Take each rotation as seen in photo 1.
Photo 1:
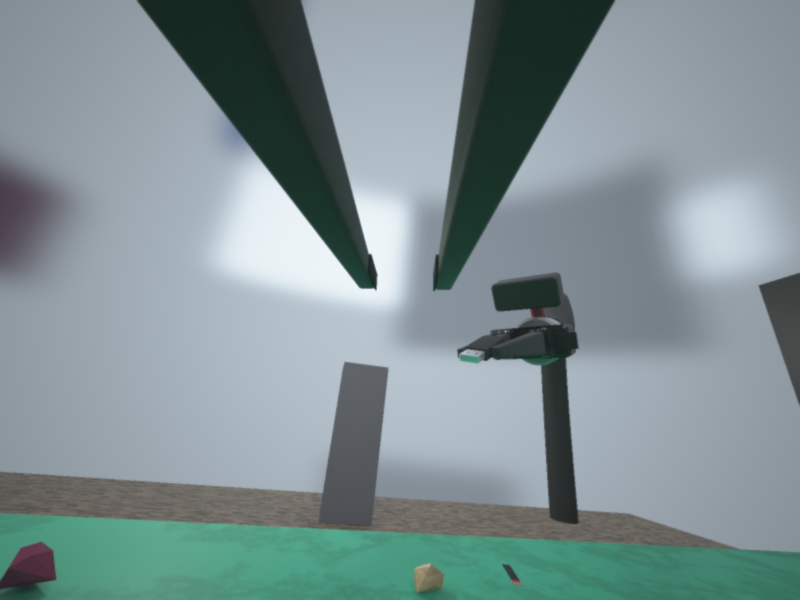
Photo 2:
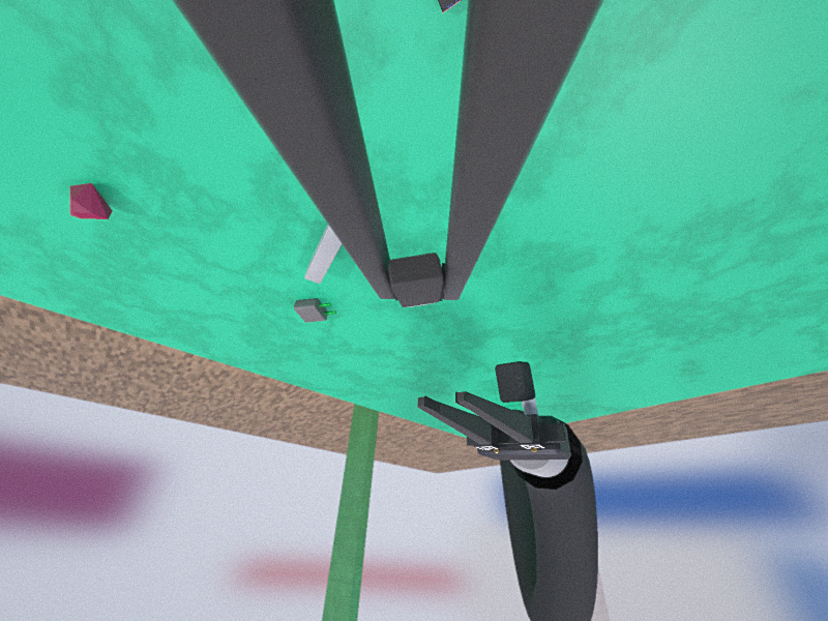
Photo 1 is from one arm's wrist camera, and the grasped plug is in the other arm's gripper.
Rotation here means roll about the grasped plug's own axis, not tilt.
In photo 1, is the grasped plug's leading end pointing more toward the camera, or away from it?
toward
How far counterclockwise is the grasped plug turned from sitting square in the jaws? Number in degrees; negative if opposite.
-10
